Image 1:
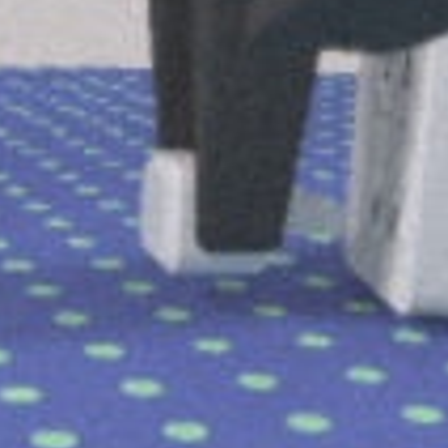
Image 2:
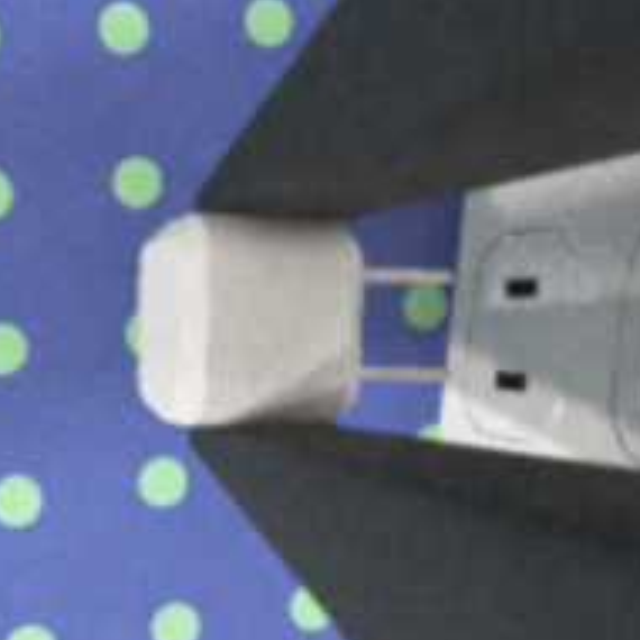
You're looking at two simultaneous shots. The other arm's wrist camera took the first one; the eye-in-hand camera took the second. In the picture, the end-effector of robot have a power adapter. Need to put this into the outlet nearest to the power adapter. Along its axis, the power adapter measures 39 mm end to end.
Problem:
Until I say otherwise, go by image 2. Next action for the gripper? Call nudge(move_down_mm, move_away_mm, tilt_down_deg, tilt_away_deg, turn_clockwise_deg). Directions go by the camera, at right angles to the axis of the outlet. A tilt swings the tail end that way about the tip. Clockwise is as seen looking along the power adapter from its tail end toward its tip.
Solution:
nudge(0.0, 0.0, -4, 0, 2)
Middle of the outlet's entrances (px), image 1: [384, 216]
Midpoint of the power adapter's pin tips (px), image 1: [333, 214]
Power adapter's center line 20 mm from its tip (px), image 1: [243, 212]
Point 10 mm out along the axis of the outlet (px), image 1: [339, 214]
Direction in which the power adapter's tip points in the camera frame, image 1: [0.98, -0.01, 0.18]
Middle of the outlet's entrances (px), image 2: [516, 334]
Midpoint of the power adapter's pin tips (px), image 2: [440, 326]
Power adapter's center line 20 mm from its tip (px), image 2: [300, 323]
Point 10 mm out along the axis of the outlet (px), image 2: [449, 327]
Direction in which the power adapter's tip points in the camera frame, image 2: [0.98, 0.01, 0.20]
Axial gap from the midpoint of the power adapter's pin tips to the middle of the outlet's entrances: 11.3 mm
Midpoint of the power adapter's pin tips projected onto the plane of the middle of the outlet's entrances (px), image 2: [516, 334]
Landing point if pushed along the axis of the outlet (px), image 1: [384, 216]
